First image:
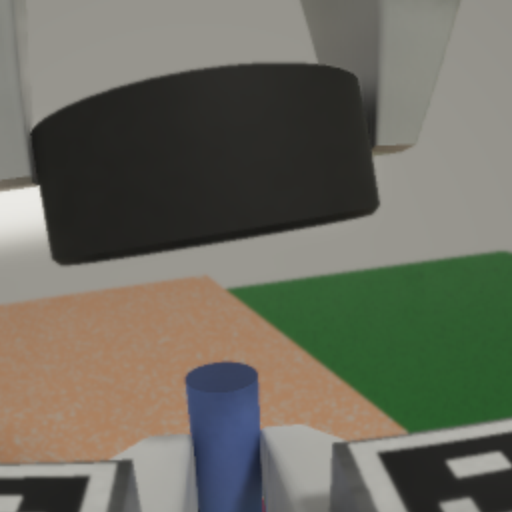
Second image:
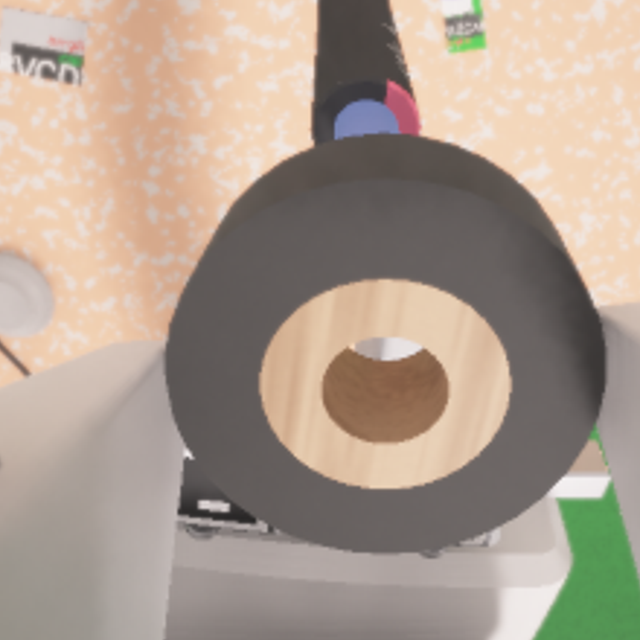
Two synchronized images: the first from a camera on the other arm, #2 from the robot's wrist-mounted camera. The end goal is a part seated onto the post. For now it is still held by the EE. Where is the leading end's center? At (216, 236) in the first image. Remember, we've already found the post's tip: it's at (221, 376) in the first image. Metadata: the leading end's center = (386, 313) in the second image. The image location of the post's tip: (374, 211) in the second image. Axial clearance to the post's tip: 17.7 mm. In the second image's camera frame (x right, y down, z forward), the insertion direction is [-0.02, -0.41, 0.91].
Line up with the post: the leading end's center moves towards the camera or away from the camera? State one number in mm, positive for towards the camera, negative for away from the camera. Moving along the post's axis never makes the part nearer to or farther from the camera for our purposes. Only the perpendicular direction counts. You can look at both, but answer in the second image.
1.6
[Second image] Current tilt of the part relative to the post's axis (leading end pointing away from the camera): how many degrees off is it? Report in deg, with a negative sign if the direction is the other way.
9
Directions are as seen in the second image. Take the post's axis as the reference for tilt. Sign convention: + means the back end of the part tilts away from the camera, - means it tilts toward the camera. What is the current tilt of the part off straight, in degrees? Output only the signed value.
-9
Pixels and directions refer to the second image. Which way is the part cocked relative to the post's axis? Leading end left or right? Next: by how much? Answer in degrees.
Right, 3 degrees
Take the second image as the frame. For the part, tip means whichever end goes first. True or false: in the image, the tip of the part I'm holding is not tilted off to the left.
True
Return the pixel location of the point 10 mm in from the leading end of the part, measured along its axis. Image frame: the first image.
(201, 147)
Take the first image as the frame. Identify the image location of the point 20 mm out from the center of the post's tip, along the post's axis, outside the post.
(209, 213)
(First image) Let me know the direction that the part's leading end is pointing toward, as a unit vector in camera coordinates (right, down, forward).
[0.17, 0.97, 0.16]
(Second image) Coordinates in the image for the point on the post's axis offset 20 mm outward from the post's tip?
(383, 314)
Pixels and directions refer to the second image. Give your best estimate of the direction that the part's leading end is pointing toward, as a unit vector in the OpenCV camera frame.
[0.05, -0.26, 0.96]
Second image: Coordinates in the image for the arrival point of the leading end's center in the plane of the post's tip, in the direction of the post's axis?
(377, 223)
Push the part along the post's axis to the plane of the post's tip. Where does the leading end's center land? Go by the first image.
(227, 381)
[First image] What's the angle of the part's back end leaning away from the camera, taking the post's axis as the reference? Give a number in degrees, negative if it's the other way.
8
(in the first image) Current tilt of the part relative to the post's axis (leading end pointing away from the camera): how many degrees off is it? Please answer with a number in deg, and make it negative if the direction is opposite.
-8
